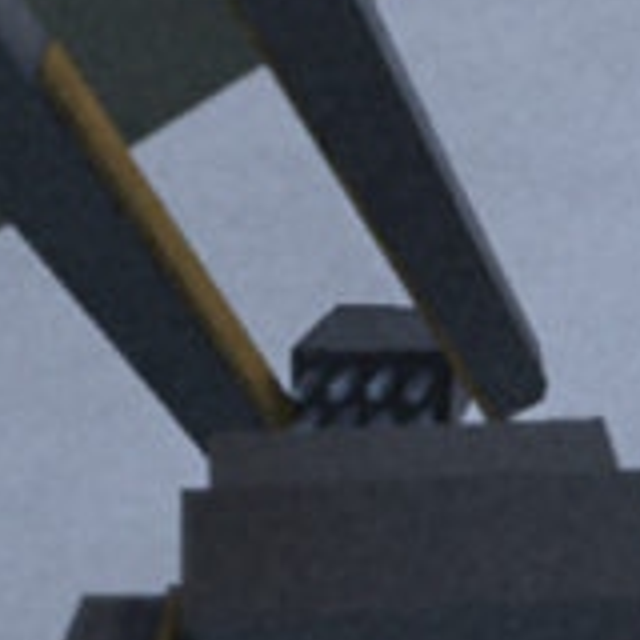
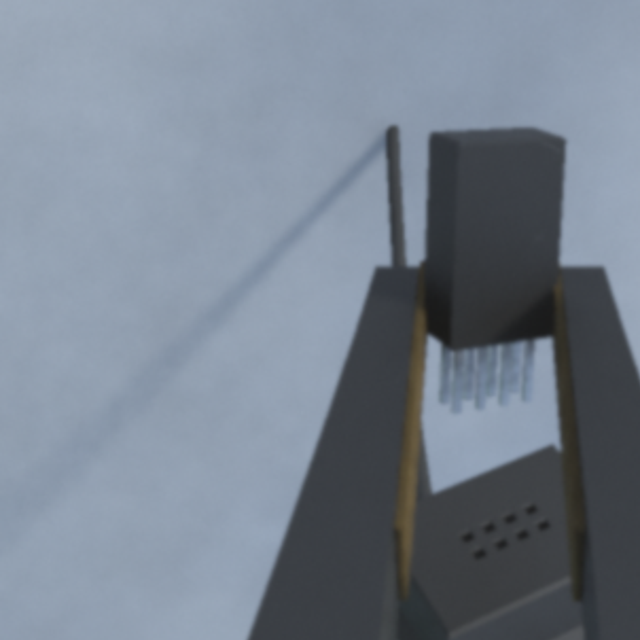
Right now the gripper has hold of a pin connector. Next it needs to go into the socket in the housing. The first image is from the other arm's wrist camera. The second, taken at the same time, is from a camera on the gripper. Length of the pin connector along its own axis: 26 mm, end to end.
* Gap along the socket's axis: 18 mm
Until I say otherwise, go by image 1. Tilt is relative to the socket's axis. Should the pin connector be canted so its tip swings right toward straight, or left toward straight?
Right
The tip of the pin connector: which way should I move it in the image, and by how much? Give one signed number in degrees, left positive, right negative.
-11°
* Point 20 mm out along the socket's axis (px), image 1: (381, 401)
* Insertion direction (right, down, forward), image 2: [0.03, 0.87, 0.50]
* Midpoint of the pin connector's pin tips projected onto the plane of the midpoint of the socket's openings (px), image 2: (489, 537)
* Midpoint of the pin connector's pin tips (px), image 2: (485, 401)
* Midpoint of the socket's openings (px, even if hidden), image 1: (407, 554)
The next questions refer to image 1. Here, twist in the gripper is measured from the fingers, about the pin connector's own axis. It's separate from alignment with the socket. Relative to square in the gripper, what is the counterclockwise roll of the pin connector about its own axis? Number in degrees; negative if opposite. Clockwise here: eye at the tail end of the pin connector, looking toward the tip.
28
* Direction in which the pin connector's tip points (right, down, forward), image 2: [-0.04, 0.98, 0.18]
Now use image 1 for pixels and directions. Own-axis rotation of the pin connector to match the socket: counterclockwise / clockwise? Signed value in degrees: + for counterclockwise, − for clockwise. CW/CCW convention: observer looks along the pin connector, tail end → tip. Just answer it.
1
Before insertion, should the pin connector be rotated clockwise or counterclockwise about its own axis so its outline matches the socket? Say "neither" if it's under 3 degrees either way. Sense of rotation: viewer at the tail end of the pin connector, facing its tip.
neither
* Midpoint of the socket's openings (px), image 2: (505, 530)
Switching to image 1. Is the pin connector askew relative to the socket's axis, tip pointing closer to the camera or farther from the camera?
Closer
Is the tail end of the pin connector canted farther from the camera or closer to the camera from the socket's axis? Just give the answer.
Farther
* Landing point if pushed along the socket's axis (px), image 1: (374, 555)
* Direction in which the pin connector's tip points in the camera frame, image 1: [-0.13, 0.22, -0.97]
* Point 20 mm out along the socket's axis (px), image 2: (502, 381)
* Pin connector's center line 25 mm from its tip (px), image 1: (407, 346)
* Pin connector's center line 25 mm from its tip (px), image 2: (497, 145)
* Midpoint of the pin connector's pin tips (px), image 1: (354, 413)
